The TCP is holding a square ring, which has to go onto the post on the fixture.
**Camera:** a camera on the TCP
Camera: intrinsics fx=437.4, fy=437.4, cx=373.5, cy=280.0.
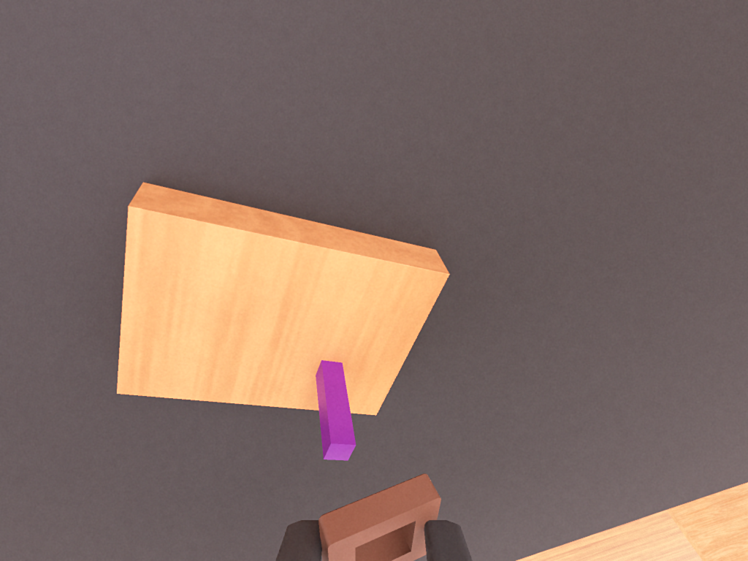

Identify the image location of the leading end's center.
(373, 522)
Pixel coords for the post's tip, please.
(339, 452)
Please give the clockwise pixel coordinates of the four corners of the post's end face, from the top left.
(330, 443), (356, 444), (348, 460), (323, 459)
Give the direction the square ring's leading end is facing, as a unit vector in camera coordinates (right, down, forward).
[-0.40, -0.53, 0.75]
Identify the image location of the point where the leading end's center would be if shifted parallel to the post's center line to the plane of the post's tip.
(363, 465)
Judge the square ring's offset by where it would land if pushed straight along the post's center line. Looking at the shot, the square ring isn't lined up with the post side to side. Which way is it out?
Right
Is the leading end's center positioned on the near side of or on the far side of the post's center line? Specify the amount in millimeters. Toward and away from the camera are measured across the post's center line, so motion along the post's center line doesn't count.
far side, 7.5 mm
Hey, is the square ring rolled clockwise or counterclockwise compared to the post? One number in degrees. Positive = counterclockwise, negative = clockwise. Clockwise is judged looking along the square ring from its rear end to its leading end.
+18.2
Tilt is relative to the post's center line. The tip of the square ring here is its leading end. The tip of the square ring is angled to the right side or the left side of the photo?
It is angled to the left side.
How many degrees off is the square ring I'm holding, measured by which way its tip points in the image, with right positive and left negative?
-13.2°
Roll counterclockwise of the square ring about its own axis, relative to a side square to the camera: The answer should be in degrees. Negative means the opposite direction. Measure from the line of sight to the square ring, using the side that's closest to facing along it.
-12.4
